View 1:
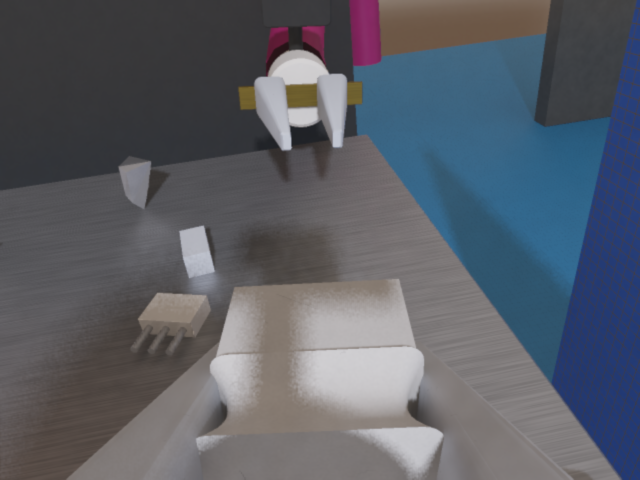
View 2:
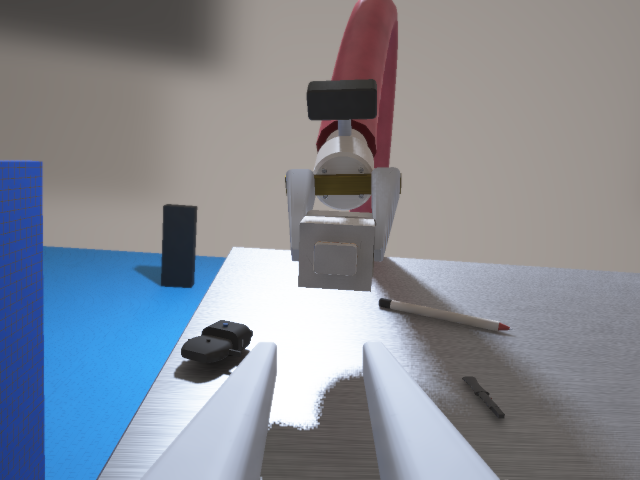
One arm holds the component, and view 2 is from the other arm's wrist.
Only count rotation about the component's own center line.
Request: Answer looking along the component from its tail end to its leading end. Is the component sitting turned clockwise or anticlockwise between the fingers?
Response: Anticlockwise

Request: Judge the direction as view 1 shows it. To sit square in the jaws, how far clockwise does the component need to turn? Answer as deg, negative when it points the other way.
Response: 3

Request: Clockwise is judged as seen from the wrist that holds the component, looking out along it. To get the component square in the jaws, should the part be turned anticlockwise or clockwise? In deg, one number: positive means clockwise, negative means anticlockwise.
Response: 3
